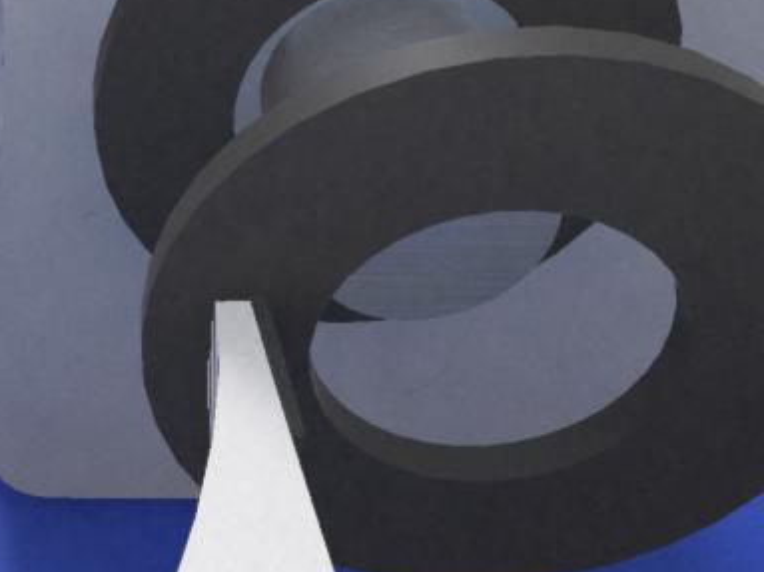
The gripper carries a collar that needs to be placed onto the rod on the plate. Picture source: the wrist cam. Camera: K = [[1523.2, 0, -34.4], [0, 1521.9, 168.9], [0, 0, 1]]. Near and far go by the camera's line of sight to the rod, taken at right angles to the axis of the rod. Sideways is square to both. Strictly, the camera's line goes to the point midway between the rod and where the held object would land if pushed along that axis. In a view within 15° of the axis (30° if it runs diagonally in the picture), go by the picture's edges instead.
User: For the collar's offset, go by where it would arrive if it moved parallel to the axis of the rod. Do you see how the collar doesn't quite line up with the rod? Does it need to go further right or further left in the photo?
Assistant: It needs to go further left.
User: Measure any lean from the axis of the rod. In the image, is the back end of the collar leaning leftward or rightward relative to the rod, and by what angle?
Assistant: Leftward, 5°
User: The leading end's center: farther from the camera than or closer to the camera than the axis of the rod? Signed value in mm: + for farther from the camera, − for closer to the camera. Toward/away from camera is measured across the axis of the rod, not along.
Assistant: 1.5
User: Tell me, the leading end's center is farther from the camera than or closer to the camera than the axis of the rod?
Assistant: farther
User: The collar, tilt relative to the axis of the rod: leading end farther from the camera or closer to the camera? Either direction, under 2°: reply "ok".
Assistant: farther
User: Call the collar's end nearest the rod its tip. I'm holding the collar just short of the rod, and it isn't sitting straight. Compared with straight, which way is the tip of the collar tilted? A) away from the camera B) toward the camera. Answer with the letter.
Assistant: A
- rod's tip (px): (431, 224)
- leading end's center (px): (486, 320)
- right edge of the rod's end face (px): (559, 177)
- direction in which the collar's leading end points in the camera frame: [0.09, -0.59, 0.80]
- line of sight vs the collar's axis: 43°
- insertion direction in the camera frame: [-0.01, -0.59, 0.80]
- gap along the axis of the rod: 13.1 mm
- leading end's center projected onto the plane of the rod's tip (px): (448, 230)
